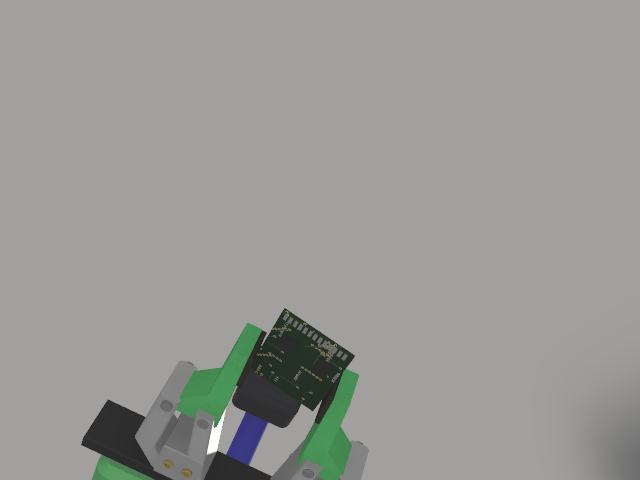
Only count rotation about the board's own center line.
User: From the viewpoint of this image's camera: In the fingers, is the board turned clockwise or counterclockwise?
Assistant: clockwise
